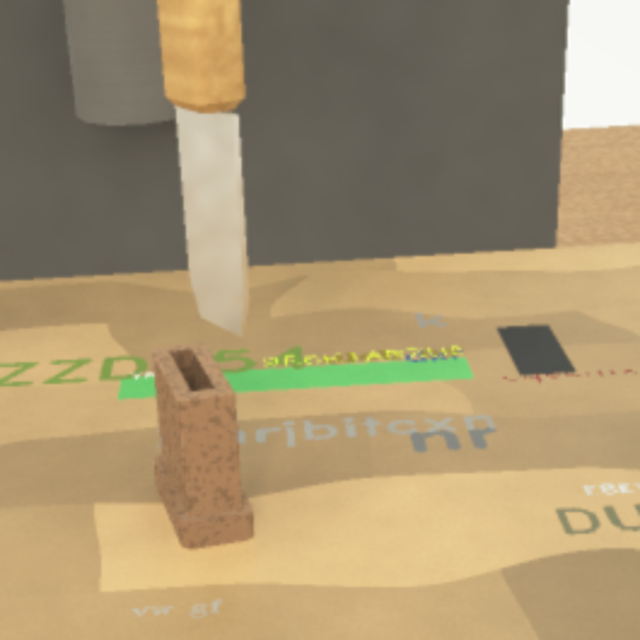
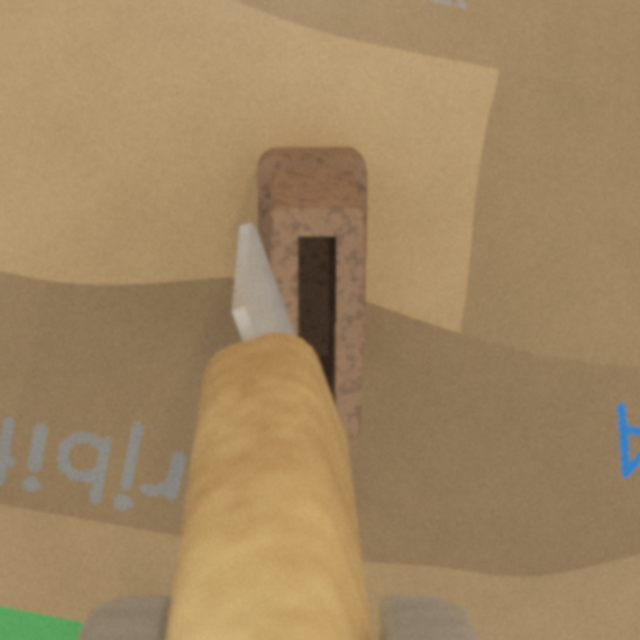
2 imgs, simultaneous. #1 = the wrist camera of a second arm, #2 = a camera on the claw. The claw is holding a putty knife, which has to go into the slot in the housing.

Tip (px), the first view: (221, 326)
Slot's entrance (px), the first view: (191, 369)
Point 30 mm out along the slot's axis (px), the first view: (179, 225)
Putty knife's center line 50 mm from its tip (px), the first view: (202, 61)
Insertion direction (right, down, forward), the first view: [0.06, 0.86, 0.50]
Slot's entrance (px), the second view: (317, 327)
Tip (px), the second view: (275, 288)
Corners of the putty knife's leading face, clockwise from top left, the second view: (251, 230), (256, 228), (298, 344), (293, 346)
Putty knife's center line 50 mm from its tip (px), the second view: (275, 440)
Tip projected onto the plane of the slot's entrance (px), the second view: (275, 264)
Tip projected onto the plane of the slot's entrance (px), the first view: (225, 380)

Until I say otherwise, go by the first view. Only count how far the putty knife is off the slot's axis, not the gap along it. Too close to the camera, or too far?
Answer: Too close.

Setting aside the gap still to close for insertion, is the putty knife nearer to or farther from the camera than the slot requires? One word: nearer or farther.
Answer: nearer

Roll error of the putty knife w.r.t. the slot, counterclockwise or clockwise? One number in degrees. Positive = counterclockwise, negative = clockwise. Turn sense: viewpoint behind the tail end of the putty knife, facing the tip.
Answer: 19.0

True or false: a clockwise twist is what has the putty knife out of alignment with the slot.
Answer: False

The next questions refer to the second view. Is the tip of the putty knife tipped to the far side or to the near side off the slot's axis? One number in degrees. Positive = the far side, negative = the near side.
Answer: 0.1

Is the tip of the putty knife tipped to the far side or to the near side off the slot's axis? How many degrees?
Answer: Far side, 0.1 deg
